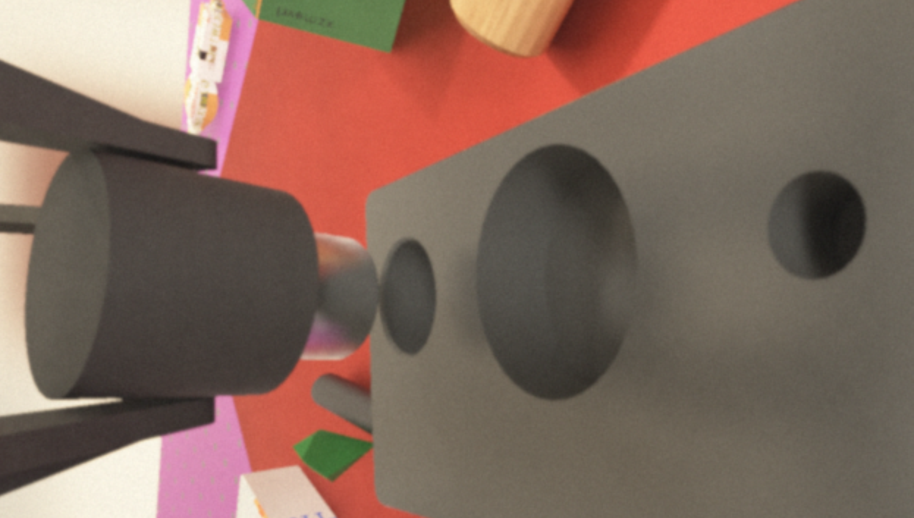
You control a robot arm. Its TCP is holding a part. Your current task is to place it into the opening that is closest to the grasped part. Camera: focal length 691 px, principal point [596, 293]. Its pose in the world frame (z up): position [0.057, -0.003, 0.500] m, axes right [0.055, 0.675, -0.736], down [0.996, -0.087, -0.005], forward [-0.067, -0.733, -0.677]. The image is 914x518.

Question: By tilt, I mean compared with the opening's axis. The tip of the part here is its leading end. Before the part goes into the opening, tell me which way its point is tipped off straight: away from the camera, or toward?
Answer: Away
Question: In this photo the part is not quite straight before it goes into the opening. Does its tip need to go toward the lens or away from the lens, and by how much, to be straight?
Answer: Toward the lens, 10°
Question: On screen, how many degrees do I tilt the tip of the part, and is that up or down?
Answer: 5°, up
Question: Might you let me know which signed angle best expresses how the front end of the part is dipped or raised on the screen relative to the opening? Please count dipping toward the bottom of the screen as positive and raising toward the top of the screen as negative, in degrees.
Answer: +5°
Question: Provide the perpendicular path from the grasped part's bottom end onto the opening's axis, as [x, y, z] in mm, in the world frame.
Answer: [-0.6, -2.7, 0.0]
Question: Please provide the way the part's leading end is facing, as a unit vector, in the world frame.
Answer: [0.07, -0.17, -0.98]
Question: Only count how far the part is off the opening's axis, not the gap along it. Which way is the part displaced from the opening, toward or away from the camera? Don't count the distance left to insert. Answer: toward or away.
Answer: toward
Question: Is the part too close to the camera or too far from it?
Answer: Too close
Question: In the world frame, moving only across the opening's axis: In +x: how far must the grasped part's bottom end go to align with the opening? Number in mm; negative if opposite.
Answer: -0.6
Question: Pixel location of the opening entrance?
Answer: [405, 297]
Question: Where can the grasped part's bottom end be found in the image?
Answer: [344, 298]
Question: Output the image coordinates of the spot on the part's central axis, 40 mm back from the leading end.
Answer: [84, 274]
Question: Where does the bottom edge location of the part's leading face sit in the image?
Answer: [339, 356]
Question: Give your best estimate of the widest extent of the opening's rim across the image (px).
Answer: 114 px
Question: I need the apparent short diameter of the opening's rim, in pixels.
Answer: 54 px
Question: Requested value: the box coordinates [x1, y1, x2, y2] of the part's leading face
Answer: [313, 242, 378, 356]
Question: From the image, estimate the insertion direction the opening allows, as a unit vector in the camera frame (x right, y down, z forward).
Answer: [0.74, 0.00, 0.68]
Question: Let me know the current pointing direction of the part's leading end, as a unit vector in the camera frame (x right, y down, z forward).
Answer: [0.61, 0.09, 0.79]
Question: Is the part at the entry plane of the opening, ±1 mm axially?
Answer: No
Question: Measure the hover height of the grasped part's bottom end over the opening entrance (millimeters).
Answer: 13.6 mm
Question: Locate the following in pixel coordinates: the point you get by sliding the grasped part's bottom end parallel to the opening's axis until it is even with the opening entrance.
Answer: [412, 298]
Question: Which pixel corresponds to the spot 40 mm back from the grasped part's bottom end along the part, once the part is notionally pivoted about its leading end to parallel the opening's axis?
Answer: [72, 299]
